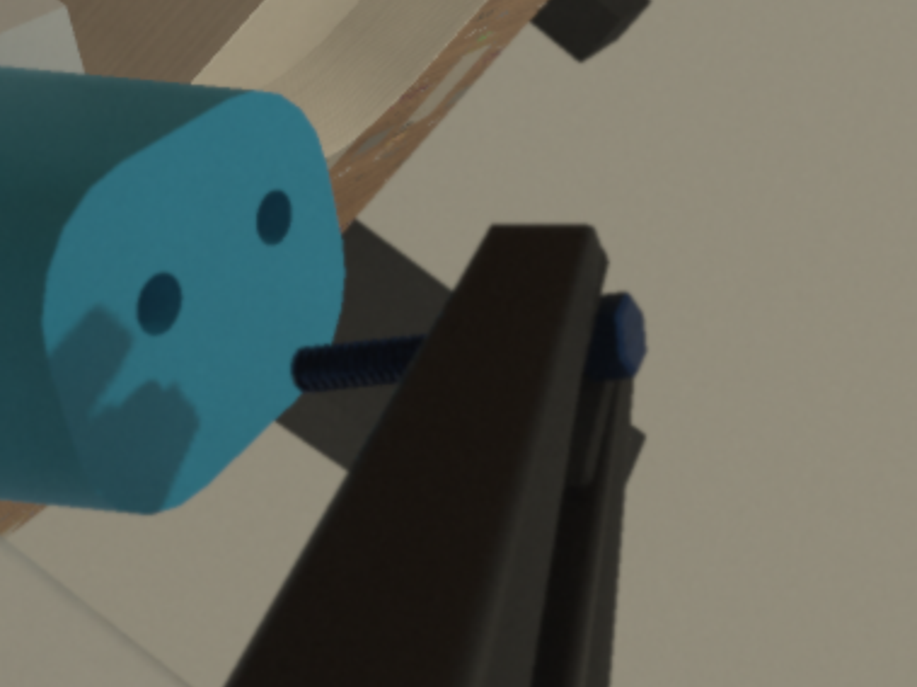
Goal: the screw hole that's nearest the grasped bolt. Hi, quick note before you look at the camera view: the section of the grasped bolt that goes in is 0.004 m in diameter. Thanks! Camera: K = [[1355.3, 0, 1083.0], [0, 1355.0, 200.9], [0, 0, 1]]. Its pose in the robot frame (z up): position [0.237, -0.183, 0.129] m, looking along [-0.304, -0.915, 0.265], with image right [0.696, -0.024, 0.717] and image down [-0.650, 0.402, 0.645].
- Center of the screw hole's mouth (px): [159, 304]
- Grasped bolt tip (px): [303, 370]
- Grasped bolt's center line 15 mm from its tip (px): [485, 350]
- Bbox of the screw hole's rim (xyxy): [136, 272, 182, 335]
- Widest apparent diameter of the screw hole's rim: 65 px
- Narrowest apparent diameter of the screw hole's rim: 44 px
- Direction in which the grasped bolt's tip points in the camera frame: [-0.99, 0.11, -0.01]
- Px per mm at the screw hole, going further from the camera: 8.5
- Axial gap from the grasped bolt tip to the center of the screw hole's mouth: 10.9 mm
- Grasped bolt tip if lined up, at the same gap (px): [291, 317]
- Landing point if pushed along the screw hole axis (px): [173, 357]

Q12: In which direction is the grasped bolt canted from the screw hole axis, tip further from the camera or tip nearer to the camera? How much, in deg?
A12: 0°

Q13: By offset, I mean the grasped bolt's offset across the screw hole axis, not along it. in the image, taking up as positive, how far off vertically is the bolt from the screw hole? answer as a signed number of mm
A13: -4.1 mm

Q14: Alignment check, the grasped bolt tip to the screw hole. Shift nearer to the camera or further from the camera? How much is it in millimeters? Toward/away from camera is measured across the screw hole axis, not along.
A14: 2.9 mm nearer

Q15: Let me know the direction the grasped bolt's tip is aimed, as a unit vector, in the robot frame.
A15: [-0.76, 0.08, -0.65]

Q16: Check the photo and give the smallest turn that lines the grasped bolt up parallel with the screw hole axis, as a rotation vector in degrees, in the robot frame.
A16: [-5, -10, 5]

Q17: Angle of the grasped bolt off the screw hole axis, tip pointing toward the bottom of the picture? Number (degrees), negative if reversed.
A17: 12

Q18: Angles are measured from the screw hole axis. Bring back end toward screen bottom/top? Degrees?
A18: Toward screen bottom, 12°
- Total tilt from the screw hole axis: 12°
